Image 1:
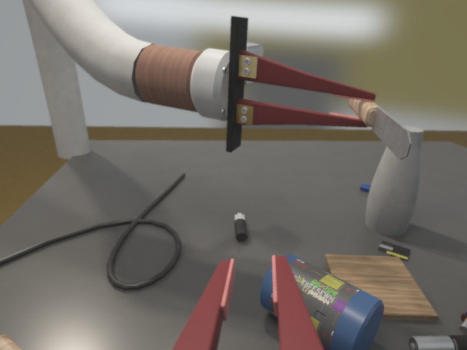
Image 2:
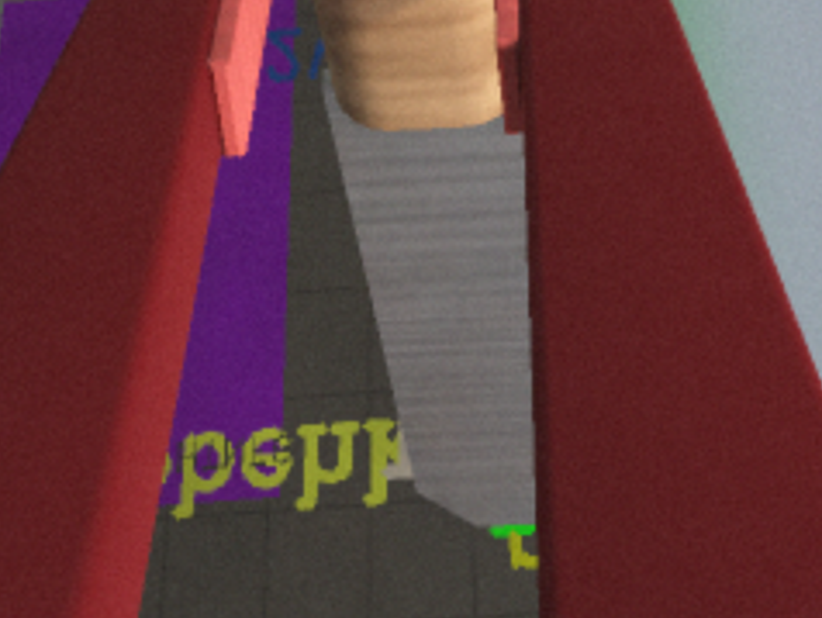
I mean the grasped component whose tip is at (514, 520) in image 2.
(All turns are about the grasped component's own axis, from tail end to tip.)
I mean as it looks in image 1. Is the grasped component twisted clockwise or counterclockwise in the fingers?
Counterclockwise
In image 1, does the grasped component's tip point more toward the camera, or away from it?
Toward
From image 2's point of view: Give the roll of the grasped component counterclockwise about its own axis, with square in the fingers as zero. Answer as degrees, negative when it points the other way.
-2
